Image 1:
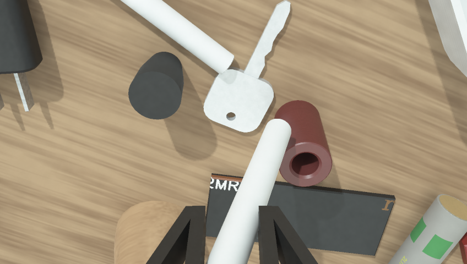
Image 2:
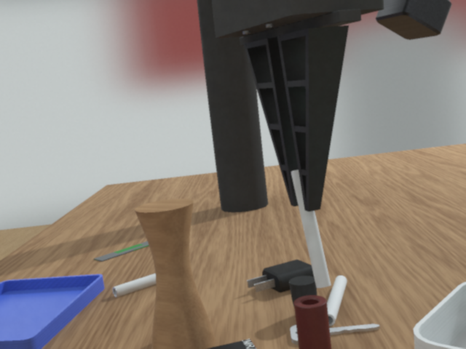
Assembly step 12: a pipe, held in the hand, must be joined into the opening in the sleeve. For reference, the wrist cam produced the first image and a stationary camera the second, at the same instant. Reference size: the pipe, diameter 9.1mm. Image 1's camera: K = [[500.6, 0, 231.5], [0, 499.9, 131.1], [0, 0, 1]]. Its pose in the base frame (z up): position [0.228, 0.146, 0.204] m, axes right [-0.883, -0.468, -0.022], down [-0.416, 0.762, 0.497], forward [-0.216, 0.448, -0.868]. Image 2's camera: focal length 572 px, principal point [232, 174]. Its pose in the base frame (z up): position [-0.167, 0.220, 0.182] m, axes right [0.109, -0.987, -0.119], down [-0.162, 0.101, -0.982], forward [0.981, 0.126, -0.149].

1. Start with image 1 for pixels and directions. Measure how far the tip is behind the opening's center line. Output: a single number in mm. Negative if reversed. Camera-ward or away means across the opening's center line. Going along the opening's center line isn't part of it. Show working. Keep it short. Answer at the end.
Image 1: tip at [278, 130], opening at [305, 165]
Image 2: tip at [323, 286], opening at [310, 301]
Let g be the gap along the axis, d the offset away from image 1's camera, and s the offset to the right in image 1
s ≈ -7.5 mm
In image 1 it looks -13.6 mm out along the axis: 0.56 g + 0.83 d + 0.03 s = -13.6
In image 2 it looks 8.3 mm out along the axis: 0.93 g - 0.23 d - 0.29 s = 8.3
Solving: g = 2.2 mm, d = -17.6 mm
So: -17.6
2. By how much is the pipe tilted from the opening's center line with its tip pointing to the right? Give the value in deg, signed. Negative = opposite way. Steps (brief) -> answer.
Tip at [278, 130]
50 mm back along its center line: [242, 221]
If it were straight, that would be at [289, 225]
The difference has a component of 45.6 px to the left
At about 3.83 px/mm, that's 45.6 / 3.83 = 11.9 mm
Its rear end leans asin(11.9 / 50) = 14° that way, so its tip points to the right
So: 14
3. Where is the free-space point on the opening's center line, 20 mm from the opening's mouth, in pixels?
[311, 199]
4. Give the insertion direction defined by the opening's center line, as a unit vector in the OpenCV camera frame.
[0.02, -0.50, 0.87]
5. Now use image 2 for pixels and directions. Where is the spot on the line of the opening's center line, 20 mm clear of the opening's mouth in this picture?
[306, 269]
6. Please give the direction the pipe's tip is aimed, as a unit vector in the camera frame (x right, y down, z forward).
[0.21, 0.98, -0.08]
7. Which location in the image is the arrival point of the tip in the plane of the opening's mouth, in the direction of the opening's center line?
[324, 289]
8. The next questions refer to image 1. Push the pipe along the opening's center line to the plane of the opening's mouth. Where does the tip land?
[277, 127]
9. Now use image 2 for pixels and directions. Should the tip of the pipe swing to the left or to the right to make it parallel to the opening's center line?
left
